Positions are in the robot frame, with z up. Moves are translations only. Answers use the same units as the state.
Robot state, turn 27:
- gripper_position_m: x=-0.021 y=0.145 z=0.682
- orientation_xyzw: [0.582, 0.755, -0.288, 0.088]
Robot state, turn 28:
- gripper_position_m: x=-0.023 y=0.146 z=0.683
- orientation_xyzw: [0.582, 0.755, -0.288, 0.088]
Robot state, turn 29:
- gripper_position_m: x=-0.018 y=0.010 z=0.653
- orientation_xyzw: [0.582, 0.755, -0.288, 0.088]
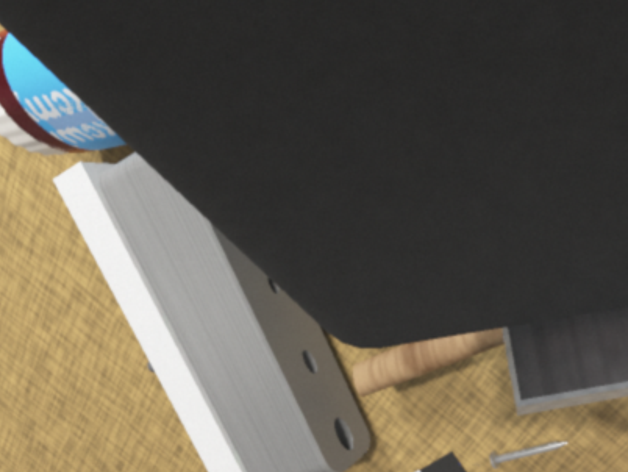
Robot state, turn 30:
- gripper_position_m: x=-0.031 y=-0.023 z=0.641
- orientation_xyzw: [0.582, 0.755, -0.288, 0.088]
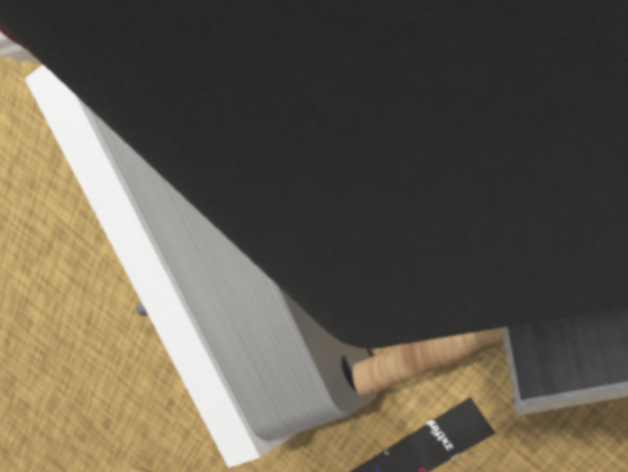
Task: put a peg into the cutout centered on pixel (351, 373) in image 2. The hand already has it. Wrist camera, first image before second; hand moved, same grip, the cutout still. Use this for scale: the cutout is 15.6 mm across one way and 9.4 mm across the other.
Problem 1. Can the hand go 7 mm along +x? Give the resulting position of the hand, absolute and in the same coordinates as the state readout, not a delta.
x=-0.024 y=-0.023 z=0.641
